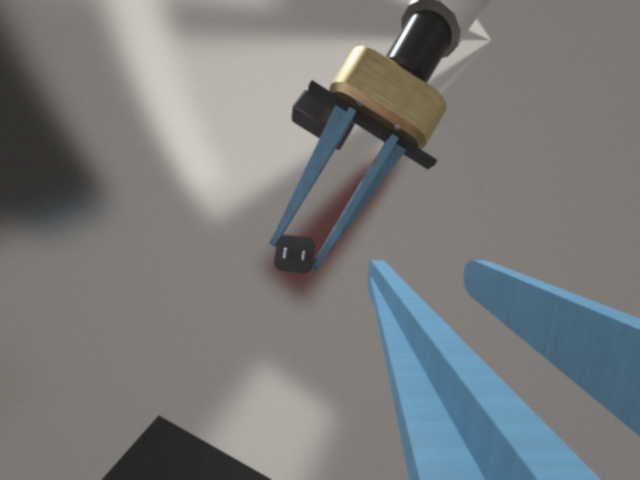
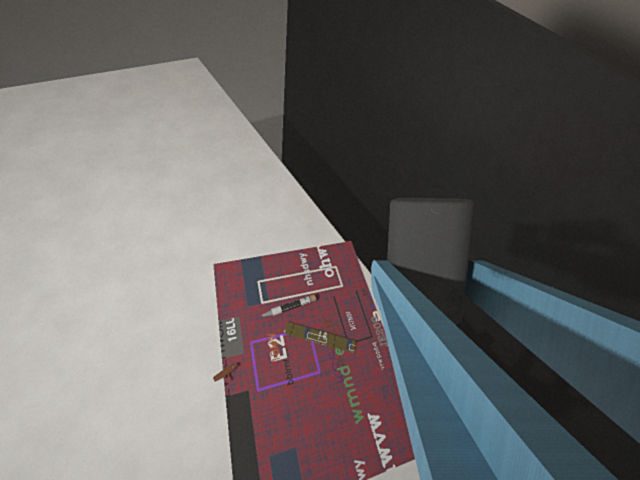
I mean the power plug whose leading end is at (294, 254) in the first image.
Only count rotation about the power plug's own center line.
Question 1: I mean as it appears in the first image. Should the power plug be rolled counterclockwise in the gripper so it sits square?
No

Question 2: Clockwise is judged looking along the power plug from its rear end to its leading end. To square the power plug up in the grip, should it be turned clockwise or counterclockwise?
Counterclockwise
